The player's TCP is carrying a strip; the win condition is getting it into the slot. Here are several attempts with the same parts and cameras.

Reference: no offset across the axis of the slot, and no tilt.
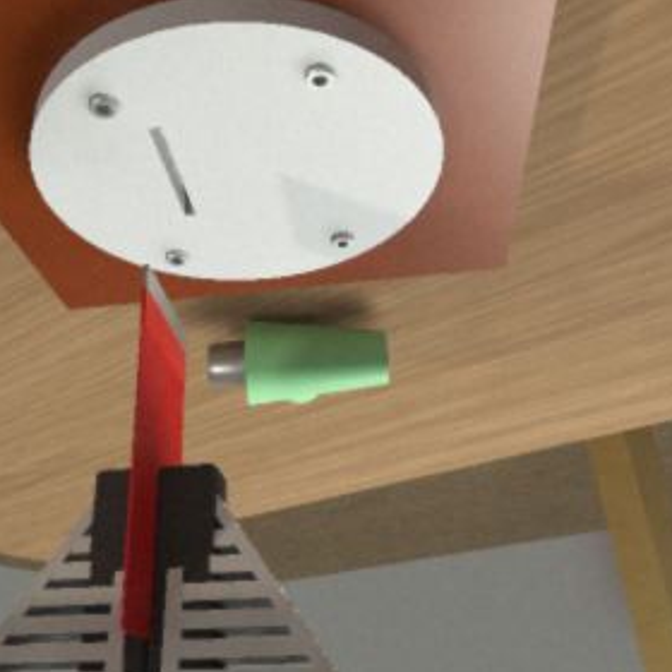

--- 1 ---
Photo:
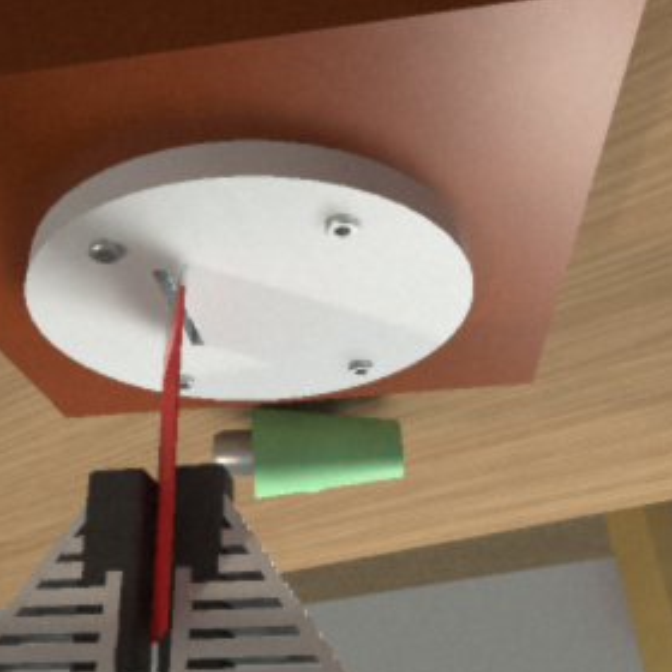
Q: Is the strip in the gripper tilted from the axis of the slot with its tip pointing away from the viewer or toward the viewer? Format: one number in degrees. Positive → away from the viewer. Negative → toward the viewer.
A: -1

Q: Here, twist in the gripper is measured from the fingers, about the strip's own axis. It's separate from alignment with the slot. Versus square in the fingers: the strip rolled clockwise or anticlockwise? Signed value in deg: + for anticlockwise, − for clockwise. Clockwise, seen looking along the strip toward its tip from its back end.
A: -21

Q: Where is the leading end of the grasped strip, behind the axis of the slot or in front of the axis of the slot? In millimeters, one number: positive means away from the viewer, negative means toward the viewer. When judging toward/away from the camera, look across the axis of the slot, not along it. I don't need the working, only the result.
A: -3.5
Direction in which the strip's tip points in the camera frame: [0.00, -0.84, 0.55]

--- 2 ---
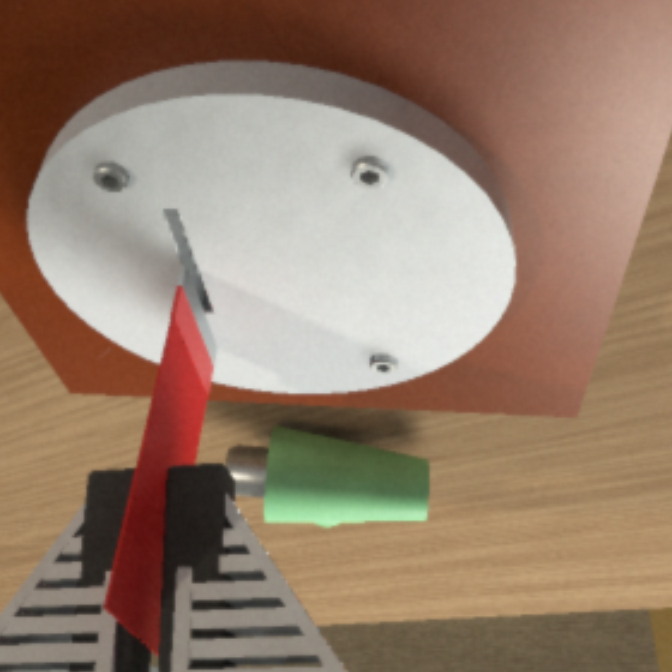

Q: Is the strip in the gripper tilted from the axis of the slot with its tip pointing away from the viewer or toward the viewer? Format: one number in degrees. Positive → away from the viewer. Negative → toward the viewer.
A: 0

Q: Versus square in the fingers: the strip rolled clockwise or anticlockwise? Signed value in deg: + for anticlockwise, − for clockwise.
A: 0

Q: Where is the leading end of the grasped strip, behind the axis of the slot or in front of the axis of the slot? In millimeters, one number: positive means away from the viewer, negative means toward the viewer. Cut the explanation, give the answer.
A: +11.7
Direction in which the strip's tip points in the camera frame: [0.14, -0.78, 0.61]

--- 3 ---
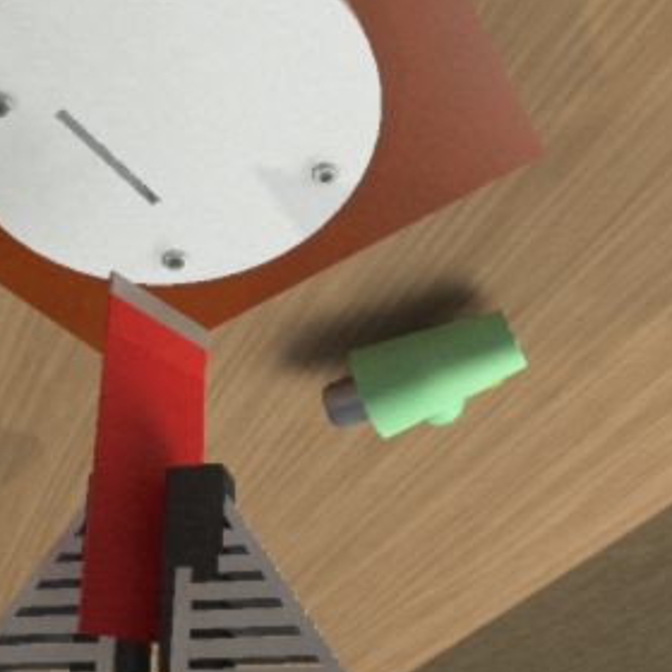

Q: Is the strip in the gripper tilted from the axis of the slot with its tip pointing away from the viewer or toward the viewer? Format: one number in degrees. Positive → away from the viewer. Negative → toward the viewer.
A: -13

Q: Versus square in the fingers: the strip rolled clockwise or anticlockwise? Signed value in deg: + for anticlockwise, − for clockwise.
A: +23

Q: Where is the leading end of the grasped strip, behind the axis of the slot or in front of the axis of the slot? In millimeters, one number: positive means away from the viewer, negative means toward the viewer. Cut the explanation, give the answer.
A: +10.5
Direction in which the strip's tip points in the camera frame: [-0.01, -0.84, 0.54]

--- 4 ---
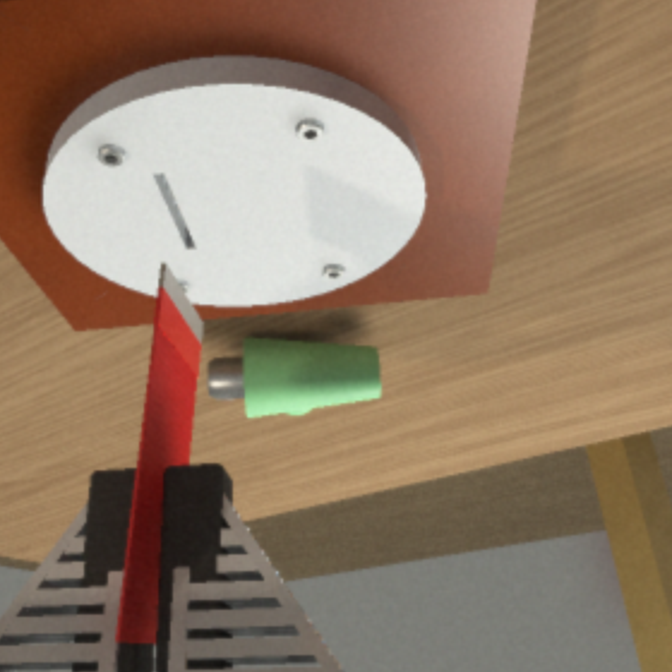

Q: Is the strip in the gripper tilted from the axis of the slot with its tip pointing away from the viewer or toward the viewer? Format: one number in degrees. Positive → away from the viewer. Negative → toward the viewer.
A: -6

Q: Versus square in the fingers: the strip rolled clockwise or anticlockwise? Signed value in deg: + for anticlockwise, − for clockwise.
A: 0

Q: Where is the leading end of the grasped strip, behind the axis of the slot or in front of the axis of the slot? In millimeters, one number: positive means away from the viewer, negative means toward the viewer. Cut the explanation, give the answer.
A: -16.5
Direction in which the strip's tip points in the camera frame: [0.07, -0.89, 0.45]

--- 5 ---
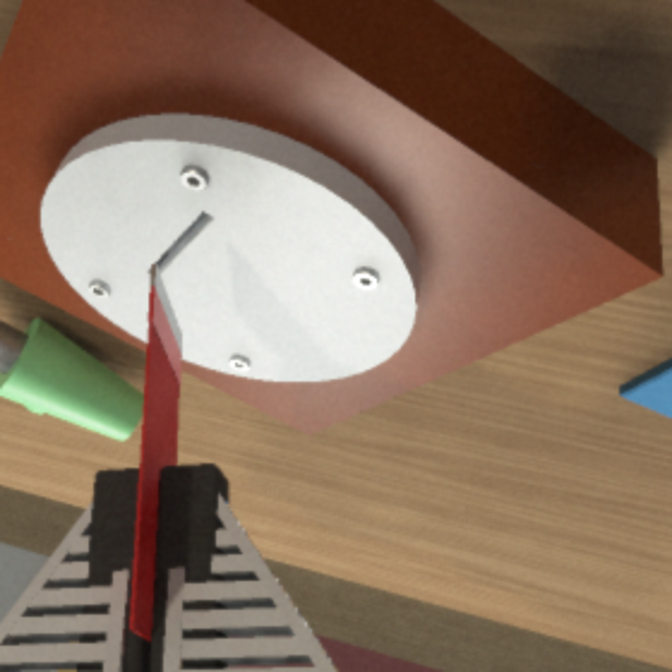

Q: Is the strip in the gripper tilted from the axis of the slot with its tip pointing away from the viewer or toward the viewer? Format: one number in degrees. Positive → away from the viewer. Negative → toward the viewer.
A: 0

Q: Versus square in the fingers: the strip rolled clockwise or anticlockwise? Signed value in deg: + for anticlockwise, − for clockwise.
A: -5

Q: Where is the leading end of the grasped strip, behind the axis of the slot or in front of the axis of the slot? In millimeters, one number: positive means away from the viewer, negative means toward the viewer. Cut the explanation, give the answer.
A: -9.6
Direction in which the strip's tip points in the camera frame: [-0.01, -0.84, 0.54]

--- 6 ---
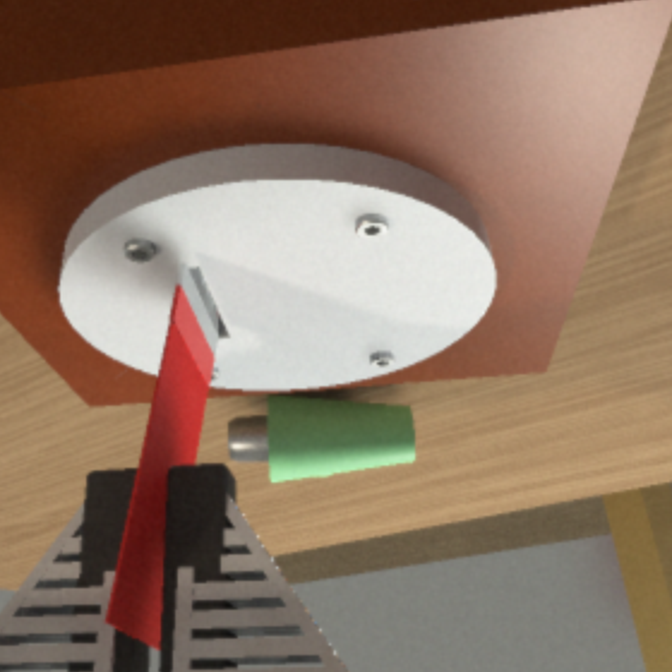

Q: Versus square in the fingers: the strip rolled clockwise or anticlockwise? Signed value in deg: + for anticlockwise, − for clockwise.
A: 0

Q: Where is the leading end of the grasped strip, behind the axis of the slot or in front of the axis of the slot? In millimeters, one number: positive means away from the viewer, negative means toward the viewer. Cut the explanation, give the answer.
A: -6.5
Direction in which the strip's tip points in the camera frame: [0.14, -0.83, 0.54]

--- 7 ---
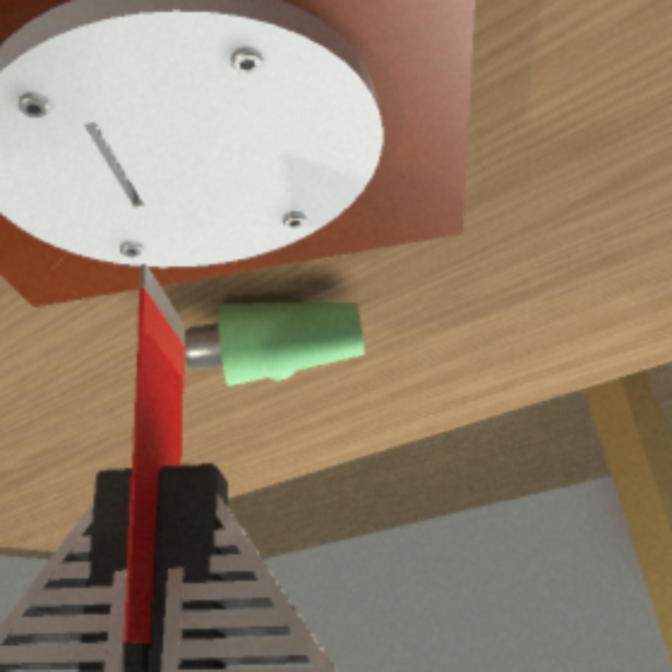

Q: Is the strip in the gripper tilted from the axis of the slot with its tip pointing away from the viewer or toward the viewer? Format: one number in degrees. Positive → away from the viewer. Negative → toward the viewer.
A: -3

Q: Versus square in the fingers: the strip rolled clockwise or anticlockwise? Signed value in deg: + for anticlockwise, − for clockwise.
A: 0

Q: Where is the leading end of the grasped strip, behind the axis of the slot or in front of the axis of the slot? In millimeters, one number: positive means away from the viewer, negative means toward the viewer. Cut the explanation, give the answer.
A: -2.9
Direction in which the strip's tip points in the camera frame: [-0.02, -0.88, 0.47]
